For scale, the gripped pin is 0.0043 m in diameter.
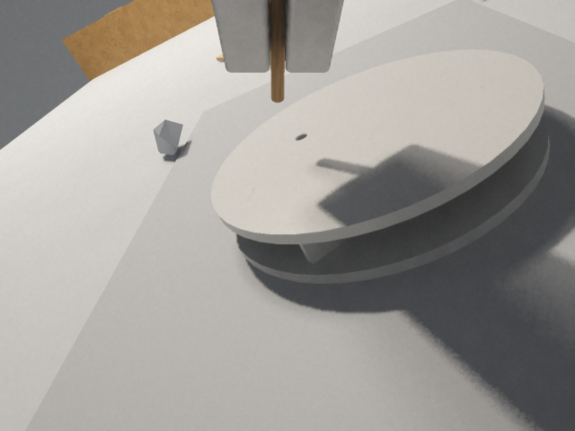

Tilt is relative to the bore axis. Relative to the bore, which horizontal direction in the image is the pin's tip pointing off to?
Left

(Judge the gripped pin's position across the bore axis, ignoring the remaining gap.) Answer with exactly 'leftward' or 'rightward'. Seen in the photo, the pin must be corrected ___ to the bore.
rightward

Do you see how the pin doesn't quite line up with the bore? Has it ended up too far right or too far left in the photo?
It's ended up too far left.

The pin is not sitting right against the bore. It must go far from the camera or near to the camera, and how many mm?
Far from the camera, by 12 mm.

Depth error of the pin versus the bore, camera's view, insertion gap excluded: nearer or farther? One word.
nearer

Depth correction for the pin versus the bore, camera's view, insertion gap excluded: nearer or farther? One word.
farther

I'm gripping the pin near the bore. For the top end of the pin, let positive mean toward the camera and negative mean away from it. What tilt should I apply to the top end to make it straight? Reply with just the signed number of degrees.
-22
